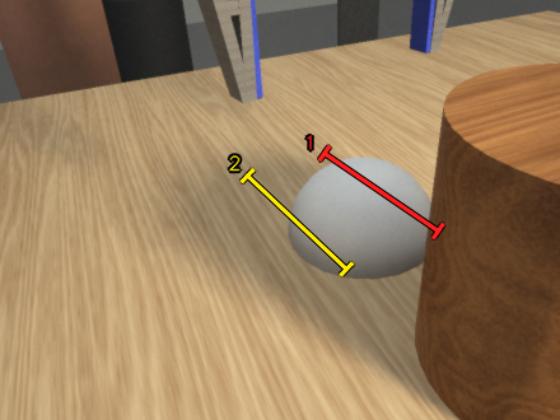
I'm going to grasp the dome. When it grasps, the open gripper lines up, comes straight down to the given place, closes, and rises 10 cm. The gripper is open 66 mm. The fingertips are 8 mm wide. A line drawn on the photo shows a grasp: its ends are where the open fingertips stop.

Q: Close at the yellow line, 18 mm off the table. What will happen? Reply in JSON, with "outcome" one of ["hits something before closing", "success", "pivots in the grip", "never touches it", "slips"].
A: {"outcome": "never touches it"}
